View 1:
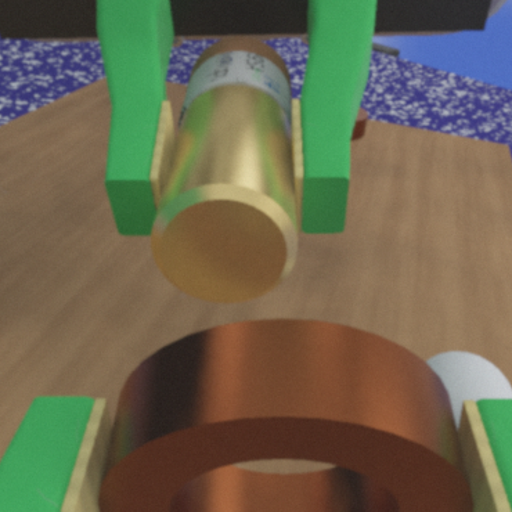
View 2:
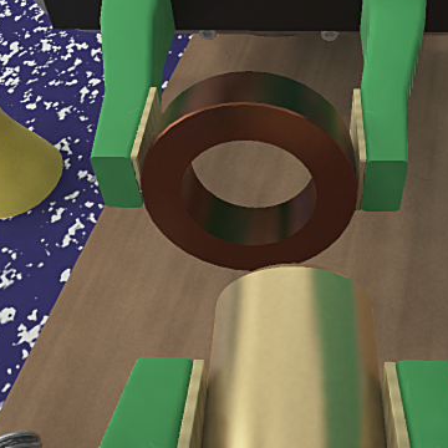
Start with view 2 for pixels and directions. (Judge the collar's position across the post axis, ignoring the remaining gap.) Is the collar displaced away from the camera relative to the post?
Yes

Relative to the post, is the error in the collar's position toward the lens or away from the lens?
Away from the lens

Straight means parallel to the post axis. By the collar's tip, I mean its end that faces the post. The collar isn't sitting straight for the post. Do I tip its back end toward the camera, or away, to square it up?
Toward

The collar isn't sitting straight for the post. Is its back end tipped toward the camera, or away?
Away

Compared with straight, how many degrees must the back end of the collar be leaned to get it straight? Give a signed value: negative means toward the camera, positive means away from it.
-9°

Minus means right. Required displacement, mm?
-8.0 mm

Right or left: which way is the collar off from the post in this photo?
It's off to the left.

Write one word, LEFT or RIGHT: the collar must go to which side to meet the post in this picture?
RIGHT
